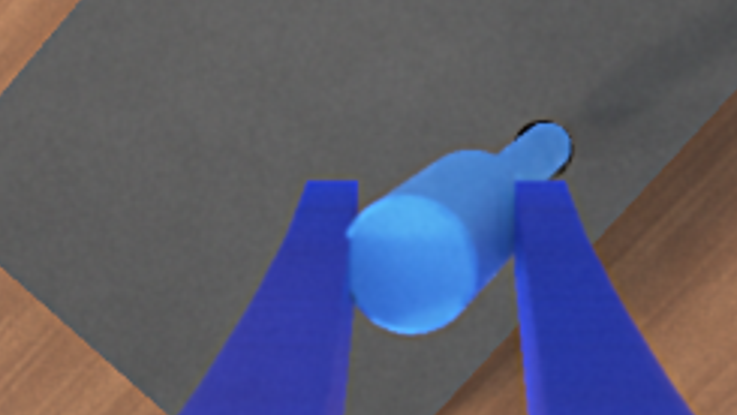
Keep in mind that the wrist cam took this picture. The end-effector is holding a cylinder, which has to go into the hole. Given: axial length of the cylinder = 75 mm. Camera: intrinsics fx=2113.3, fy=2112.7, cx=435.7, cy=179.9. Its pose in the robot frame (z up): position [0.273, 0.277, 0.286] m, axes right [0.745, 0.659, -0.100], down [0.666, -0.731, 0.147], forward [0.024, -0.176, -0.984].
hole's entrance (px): (542, 150)
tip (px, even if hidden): (547, 145)
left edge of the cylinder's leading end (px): (527, 145)
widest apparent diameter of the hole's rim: 61 px
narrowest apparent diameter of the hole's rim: 60 px
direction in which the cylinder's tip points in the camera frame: [0.21, -0.15, 0.97]
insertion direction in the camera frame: [0.10, -0.15, 0.98]
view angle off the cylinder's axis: 12 degrees
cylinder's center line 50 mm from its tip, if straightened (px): (522, 215)
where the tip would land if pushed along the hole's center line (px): (549, 140)
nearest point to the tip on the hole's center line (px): (540, 156)

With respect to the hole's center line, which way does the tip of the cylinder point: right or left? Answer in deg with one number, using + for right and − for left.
6

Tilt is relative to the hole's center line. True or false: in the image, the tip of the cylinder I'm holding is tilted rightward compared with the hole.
True

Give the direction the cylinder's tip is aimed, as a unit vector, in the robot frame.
[0.08, 0.07, -0.99]

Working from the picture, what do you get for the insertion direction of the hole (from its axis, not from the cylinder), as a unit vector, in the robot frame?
[0.00, 0.00, -1.00]

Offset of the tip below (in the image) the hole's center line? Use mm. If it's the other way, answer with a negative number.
-1.3

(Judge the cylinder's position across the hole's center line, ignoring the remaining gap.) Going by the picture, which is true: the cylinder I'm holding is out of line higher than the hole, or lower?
higher

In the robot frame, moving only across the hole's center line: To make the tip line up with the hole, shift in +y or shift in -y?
-y

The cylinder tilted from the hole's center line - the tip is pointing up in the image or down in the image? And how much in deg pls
0 degrees

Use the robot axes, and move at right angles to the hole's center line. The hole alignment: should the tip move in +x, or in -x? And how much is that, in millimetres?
+x, 0.2 mm
